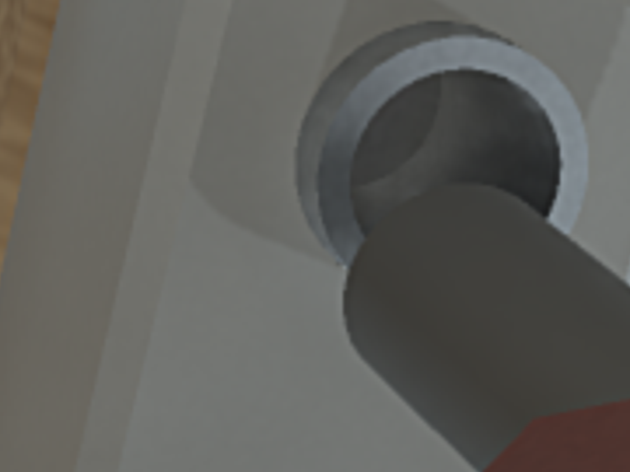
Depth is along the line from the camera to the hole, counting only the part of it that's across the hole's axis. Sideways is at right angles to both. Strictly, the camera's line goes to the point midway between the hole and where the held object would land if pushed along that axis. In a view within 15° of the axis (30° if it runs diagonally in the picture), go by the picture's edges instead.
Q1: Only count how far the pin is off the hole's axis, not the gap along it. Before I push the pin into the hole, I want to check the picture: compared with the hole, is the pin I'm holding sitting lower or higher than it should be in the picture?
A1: lower
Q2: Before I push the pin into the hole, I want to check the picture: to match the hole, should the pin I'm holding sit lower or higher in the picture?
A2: higher
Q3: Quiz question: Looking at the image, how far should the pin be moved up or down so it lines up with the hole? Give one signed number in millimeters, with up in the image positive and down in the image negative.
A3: +5.5 mm
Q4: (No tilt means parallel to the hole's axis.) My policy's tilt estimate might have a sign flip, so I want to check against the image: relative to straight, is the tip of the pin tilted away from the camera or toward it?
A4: The tip is tilted toward the camera.
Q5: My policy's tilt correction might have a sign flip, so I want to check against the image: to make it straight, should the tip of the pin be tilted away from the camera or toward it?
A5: The tip should be tilted away from the camera.
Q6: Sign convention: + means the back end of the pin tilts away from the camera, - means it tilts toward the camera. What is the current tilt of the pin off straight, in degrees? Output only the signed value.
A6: +4
